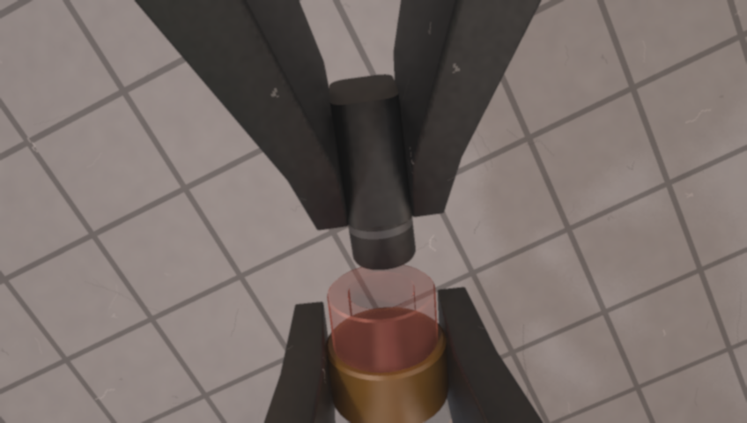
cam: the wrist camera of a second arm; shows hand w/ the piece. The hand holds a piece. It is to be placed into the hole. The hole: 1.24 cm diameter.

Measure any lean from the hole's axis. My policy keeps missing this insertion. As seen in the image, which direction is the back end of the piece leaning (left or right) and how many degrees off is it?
Left, 2 degrees
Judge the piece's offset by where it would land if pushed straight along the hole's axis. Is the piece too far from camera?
Yes
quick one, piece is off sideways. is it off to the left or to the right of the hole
to the right
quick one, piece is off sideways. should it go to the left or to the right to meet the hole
to the left
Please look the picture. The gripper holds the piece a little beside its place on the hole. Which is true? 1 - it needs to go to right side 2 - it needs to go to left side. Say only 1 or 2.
2
